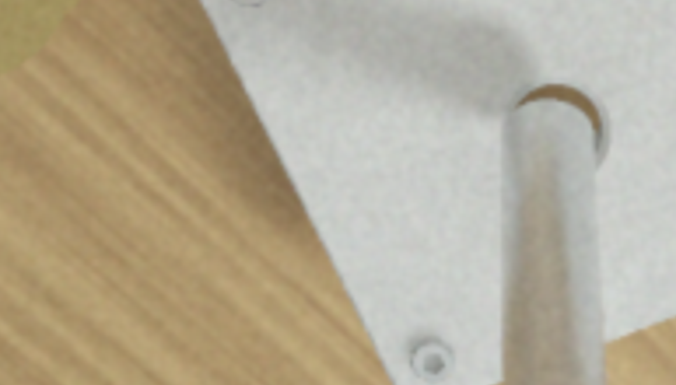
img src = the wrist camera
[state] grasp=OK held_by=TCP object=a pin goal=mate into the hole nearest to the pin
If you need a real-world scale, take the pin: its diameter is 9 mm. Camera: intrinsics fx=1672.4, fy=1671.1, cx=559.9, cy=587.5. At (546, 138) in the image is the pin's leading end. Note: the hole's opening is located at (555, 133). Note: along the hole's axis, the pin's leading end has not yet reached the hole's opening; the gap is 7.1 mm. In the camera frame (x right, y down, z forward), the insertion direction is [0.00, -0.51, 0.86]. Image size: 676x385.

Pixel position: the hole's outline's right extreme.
(602, 134)
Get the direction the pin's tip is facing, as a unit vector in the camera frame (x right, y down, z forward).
[-0.02, -0.81, 0.58]
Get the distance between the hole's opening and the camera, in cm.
17.5 cm
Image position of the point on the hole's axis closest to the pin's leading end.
(555, 153)
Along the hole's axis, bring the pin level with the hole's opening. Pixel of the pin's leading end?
(547, 118)
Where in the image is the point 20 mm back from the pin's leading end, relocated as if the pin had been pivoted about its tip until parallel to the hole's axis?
(545, 203)
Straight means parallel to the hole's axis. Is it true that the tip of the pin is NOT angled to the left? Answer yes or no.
no
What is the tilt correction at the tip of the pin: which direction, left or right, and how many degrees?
Right, 1.8°
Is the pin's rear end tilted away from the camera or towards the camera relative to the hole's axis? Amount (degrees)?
23.2° away
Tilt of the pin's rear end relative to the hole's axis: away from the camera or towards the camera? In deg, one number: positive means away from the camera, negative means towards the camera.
23.2
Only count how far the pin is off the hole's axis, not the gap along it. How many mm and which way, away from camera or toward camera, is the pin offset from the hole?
2 mm toward the camera.
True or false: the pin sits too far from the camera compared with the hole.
False
